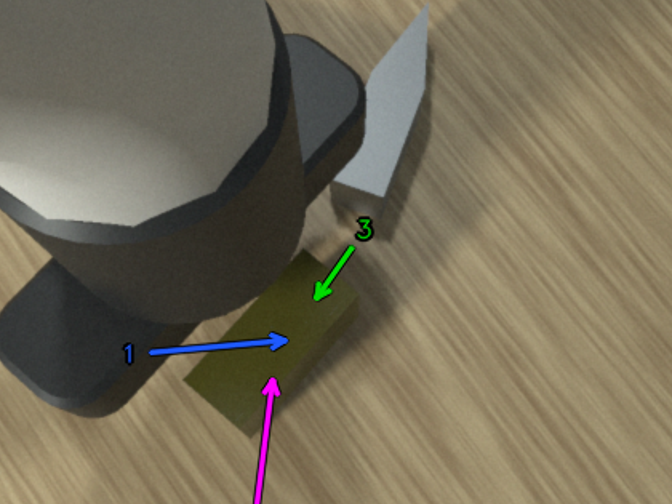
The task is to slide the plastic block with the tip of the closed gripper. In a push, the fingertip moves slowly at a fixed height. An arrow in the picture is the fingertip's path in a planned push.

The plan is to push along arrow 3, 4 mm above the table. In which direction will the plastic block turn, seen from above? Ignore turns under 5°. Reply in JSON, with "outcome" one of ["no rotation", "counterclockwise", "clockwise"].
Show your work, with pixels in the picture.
The push goes from (351, 248) to (316, 297).
In the picture, it goes mostly down.
The center of mass is at (276, 346). Projected to the push's height, it's at (278, 353).
The push's line passes through the center of mass.
Pushing down, through the center of mass, slides it with almost no turn.
Answer: {"outcome": "no rotation"}
